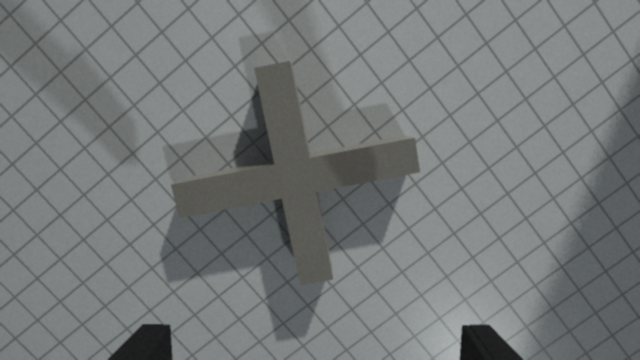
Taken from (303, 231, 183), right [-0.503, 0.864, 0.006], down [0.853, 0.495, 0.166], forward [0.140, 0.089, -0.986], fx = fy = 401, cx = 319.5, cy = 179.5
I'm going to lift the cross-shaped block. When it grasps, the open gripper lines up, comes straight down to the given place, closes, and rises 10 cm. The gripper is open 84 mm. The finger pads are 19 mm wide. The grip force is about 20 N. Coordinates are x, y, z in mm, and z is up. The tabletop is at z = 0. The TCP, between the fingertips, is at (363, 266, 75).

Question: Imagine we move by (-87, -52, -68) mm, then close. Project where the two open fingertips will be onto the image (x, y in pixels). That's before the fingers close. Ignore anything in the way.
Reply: (212, 34) and (413, 35)

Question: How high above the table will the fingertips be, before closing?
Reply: 7 mm

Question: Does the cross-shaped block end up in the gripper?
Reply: No
